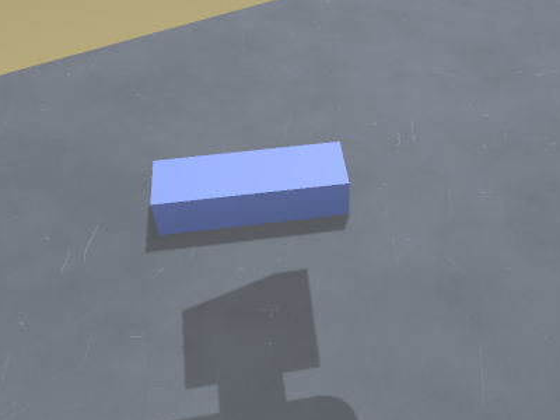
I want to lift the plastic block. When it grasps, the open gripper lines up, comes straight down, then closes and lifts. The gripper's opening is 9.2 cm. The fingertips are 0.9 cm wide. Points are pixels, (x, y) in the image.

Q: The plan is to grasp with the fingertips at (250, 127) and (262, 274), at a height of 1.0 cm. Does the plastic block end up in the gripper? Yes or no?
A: Yes
